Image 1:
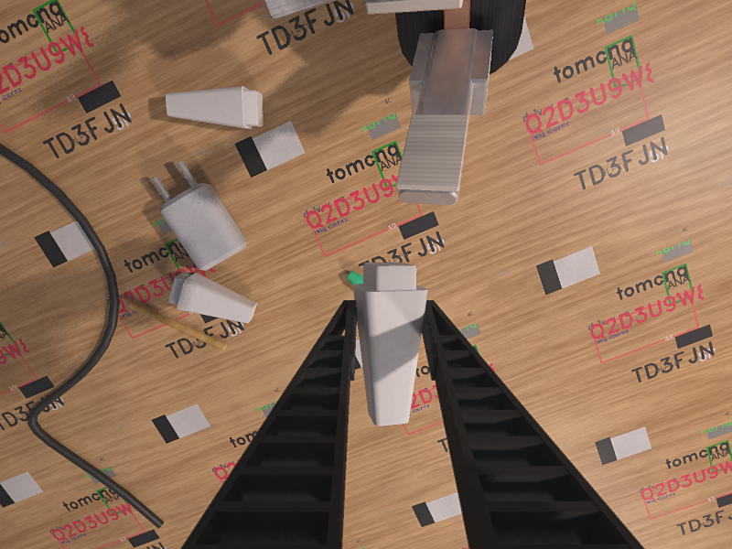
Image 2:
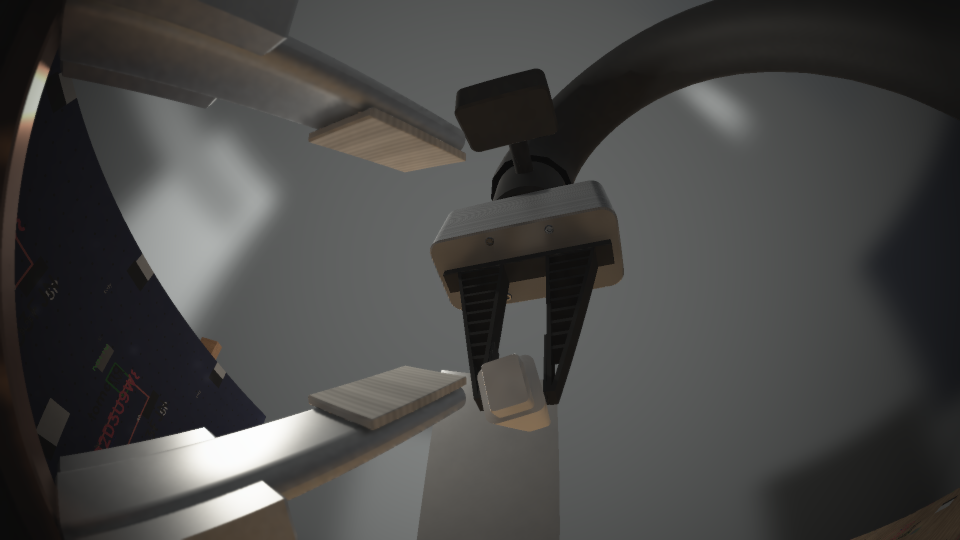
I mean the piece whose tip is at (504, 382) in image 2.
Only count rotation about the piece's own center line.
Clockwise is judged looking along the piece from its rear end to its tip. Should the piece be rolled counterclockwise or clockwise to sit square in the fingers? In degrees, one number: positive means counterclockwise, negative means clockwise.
12.4

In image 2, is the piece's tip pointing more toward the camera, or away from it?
toward

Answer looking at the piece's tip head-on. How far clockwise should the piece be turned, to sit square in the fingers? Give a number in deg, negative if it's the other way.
12.4

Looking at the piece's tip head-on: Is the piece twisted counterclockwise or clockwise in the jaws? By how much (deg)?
counterclockwise, 12.4°
